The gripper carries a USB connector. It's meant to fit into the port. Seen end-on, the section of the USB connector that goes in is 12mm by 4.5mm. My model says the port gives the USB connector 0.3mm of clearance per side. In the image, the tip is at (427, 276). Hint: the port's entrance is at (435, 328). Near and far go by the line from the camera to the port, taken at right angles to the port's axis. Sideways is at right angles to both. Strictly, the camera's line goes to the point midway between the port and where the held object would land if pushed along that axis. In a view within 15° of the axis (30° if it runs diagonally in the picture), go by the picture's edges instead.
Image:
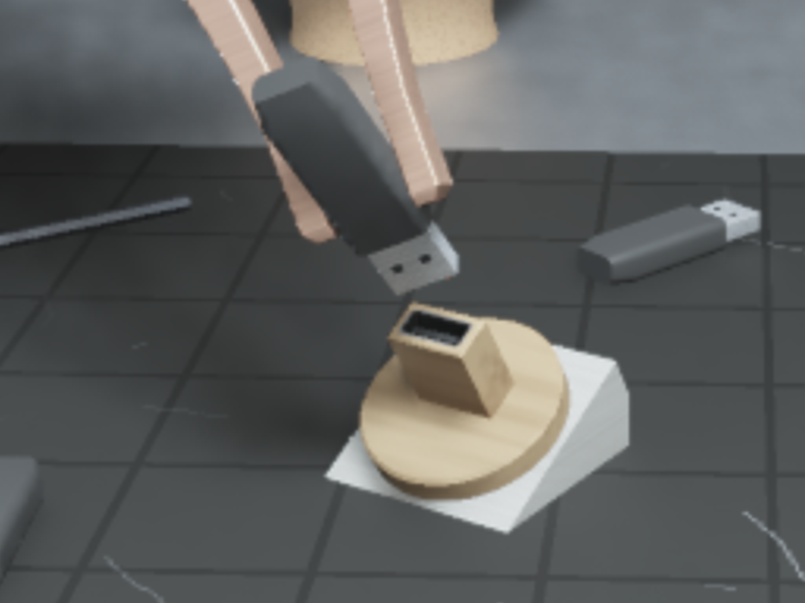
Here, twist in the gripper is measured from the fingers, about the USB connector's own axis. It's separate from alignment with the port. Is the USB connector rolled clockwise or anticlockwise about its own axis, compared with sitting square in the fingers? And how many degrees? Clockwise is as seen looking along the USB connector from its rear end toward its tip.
0.0°

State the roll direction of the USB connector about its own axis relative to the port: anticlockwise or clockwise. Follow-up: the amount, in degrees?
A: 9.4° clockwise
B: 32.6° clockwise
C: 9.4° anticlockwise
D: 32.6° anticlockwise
D

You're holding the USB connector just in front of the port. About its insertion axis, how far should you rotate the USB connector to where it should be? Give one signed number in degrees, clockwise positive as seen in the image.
+32.6°

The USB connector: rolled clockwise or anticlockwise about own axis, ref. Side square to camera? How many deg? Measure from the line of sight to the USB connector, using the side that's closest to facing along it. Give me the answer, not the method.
clockwise, 24.2°

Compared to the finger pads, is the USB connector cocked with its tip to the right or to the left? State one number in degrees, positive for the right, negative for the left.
0.0

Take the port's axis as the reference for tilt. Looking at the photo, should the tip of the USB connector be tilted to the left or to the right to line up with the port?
To the left.

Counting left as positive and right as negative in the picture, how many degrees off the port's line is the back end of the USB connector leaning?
8.0°
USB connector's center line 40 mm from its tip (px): (308, 112)
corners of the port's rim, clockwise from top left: (414, 310), (471, 324), (457, 346), (399, 331)
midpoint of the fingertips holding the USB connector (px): (381, 220)
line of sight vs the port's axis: 46.7°
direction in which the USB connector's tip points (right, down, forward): [0.37, 0.52, 0.77]
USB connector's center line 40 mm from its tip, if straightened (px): (343, 103)
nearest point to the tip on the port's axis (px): (412, 282)
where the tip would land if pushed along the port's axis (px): (449, 322)
